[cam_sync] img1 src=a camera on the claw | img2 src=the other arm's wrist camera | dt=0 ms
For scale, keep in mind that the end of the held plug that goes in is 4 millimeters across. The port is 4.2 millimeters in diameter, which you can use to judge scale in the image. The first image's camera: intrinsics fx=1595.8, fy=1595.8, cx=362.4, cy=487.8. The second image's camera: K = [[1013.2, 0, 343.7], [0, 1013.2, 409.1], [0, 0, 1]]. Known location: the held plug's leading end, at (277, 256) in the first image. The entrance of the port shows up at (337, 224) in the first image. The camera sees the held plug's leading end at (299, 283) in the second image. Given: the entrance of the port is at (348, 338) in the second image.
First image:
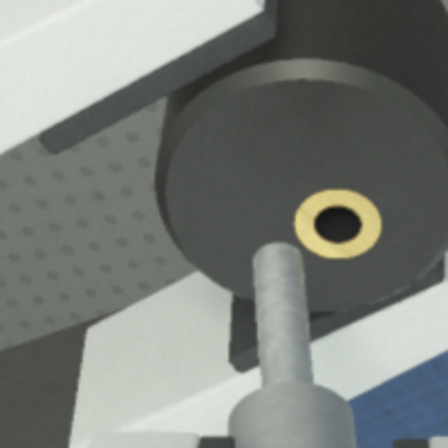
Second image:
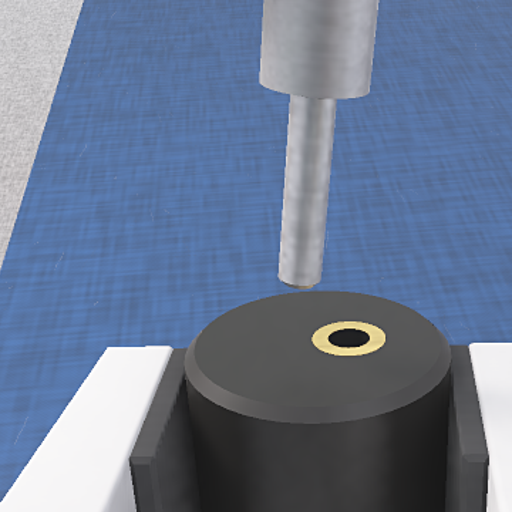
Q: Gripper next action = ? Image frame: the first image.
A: Tilt the held plug's tail end 6 deg to the left and 4 deg toward the viewer, pivoting on its tip. Shift the held plug 0.0048 m to the right and 0.0021 m away from the viewer. Then guide it straight in.
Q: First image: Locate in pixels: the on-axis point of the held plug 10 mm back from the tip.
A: (284, 345)
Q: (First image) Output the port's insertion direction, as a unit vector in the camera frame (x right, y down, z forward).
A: [0.01, -0.74, 0.67]
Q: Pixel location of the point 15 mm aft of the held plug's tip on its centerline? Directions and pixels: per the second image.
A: (311, 121)
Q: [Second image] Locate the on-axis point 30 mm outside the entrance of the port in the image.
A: (343, 21)
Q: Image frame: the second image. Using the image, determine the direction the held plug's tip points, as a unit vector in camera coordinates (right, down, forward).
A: [-0.09, 0.87, 0.48]
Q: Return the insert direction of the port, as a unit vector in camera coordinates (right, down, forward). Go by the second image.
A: [0.02, 0.85, 0.52]
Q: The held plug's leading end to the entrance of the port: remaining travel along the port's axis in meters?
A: 0.0073 m
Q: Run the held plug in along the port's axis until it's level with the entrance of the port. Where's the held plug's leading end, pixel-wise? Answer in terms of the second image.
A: (302, 352)
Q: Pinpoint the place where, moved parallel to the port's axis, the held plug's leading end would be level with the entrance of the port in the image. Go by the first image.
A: (282, 200)
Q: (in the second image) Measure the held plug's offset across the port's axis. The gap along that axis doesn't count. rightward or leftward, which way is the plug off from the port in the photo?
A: leftward
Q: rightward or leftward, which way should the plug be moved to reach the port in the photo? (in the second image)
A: rightward
